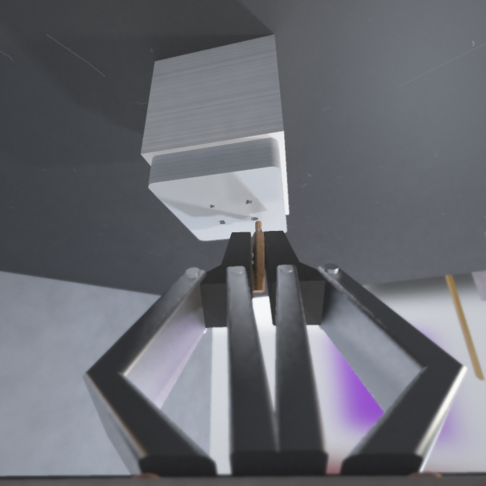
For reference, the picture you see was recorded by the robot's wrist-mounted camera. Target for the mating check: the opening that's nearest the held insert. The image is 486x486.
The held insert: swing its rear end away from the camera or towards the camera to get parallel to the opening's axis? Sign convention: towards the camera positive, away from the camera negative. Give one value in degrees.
2
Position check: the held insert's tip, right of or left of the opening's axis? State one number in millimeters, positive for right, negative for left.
2.2
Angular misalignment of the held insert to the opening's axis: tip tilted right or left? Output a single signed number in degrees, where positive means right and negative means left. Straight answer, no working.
3
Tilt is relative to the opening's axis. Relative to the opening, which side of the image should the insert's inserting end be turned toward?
Left
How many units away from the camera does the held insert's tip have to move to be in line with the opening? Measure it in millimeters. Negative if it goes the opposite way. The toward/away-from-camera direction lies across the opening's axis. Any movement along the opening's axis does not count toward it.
-1.1
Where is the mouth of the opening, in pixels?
(254, 218)
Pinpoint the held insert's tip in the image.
(258, 222)
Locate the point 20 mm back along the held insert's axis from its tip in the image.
(258, 258)
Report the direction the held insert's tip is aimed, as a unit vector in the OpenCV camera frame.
[0.02, -0.95, 0.31]
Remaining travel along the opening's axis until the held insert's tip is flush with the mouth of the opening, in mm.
1.4 mm
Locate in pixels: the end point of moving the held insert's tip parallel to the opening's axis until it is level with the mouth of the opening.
(258, 219)
